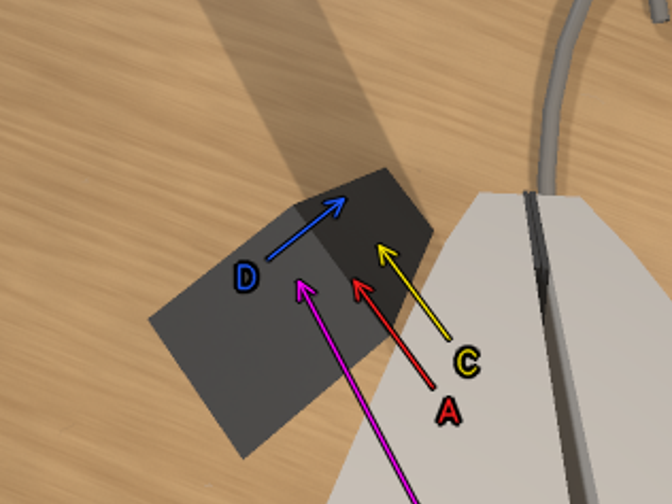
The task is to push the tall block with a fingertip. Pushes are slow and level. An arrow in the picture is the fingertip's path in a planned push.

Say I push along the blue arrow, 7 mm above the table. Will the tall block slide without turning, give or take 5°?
No.
